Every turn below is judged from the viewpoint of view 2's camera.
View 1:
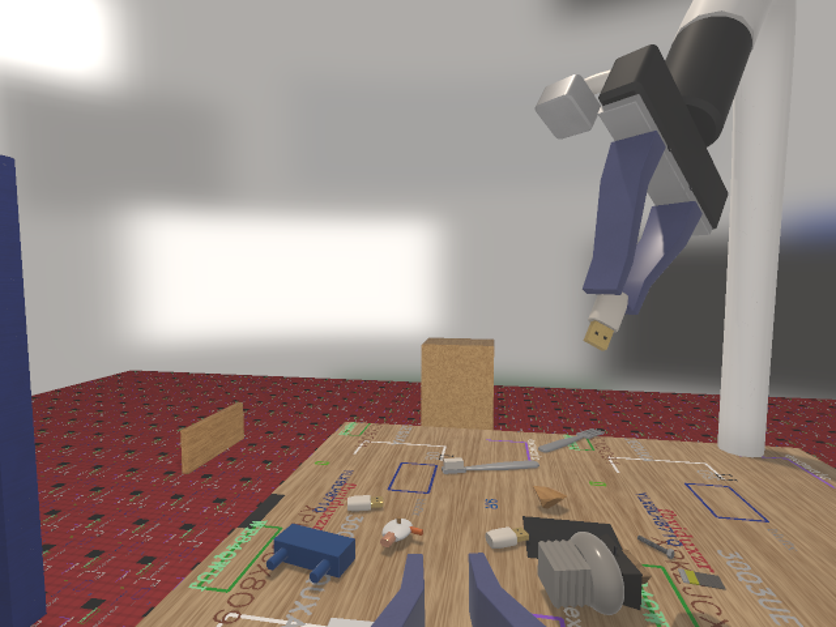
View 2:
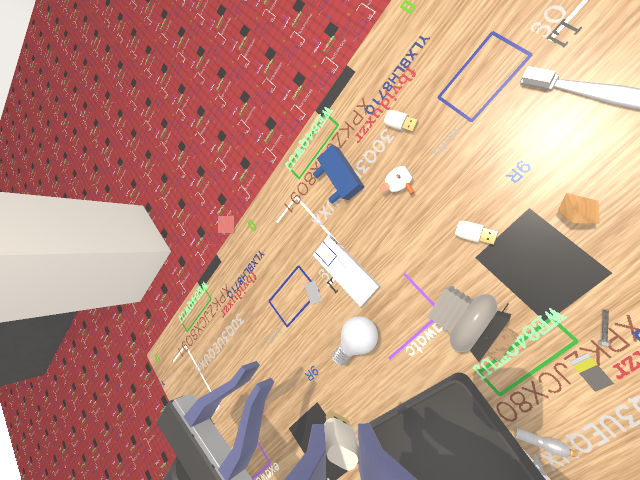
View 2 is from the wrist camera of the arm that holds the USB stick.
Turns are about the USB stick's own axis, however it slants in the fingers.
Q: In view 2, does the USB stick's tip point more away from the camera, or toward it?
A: Away
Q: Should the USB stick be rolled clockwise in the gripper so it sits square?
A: No
